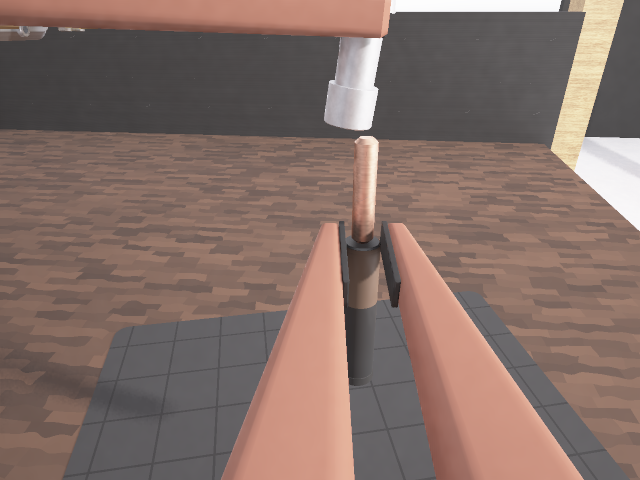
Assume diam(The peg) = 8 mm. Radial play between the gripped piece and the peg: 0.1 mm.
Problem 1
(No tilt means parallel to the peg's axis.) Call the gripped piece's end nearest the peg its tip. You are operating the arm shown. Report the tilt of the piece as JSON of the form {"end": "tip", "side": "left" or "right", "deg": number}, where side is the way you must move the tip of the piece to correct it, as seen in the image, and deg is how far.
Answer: {"end": "tip", "side": "right", "deg": 8.2}
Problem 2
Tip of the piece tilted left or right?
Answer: Left
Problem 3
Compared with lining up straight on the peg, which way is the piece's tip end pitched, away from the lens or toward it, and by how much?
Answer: Away from the lens, 2.1°
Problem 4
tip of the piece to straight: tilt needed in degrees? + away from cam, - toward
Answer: -2.1°
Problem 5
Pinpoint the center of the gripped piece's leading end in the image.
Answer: x=347, y=123
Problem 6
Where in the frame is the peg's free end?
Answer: x=366, y=137
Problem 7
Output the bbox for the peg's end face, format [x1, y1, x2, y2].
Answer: [359, 135, 374, 139]
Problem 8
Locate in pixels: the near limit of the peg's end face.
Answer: x=366, y=139
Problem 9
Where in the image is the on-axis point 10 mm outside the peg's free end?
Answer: x=368, y=106
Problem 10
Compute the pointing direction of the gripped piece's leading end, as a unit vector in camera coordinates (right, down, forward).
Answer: [-0.14, 0.87, 0.48]
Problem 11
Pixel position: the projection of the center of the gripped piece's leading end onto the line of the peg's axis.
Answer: x=367, y=125
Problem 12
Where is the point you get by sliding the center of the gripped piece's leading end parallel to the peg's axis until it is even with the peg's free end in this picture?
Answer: x=347, y=136
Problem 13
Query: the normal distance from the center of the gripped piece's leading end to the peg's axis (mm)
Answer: 6.8 mm
